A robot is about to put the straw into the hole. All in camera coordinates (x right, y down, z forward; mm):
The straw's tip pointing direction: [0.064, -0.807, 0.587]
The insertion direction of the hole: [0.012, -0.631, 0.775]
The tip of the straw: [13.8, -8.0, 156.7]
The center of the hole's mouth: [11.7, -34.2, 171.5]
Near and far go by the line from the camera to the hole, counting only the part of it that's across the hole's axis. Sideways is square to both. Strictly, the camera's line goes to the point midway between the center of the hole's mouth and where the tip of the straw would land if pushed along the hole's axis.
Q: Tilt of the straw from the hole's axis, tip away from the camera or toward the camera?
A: toward

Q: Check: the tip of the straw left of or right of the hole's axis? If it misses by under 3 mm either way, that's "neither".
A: neither

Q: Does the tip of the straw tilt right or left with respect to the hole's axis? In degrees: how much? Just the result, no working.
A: right, 5°

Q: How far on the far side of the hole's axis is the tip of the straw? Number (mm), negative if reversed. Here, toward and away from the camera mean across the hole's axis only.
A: +11
